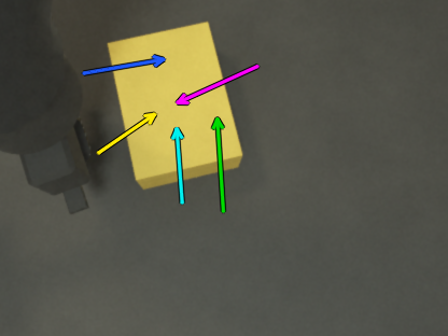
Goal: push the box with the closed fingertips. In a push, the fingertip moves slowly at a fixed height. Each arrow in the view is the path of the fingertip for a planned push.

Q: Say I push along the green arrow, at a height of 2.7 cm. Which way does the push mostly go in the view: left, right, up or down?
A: up

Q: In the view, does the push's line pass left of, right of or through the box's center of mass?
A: Right of it

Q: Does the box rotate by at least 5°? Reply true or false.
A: true
